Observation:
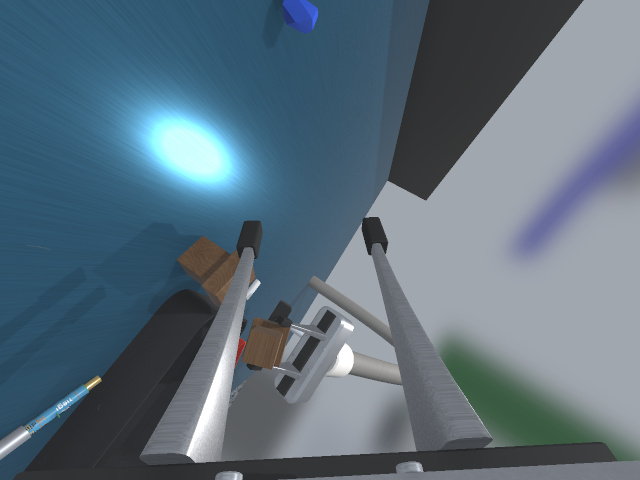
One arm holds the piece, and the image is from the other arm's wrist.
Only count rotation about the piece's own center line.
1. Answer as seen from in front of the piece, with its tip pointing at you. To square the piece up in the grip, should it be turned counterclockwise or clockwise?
Clockwise
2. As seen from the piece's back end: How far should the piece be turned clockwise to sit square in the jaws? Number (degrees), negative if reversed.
-19
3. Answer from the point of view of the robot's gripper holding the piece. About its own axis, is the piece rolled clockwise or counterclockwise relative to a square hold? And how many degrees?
Clockwise, 19°
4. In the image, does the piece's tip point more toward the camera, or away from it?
Toward
